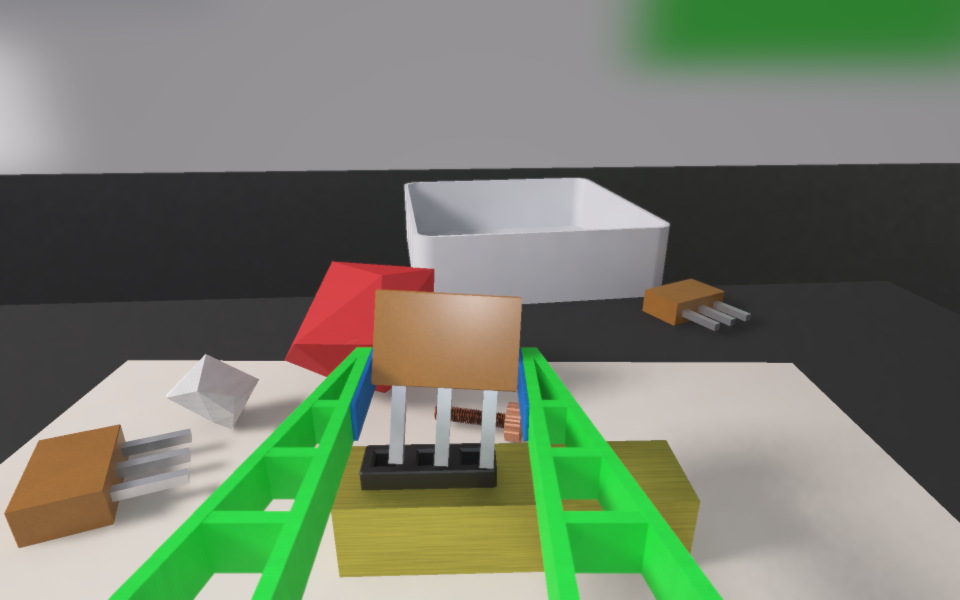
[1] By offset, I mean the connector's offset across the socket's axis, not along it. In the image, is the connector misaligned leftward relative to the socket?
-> No

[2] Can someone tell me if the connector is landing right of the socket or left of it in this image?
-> It's landing right of it.

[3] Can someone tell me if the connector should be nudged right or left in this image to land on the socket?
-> It should be nudged left.

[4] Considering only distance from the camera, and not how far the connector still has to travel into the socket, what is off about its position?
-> It is too close to the camera

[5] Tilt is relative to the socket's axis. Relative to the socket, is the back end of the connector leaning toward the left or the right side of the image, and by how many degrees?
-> Toward the right side, 5 degrees

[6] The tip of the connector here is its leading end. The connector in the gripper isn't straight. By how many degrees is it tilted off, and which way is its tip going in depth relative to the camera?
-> 21°, tip toward the camera
